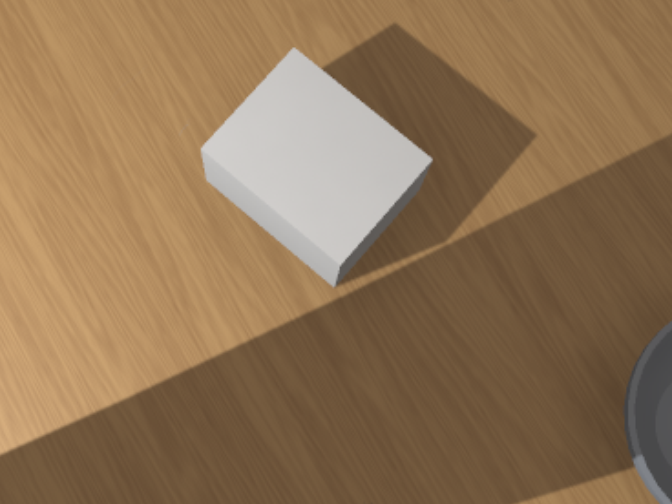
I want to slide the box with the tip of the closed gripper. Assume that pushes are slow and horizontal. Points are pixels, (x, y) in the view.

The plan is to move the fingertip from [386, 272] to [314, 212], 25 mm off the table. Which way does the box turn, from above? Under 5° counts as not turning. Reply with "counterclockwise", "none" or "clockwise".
clockwise
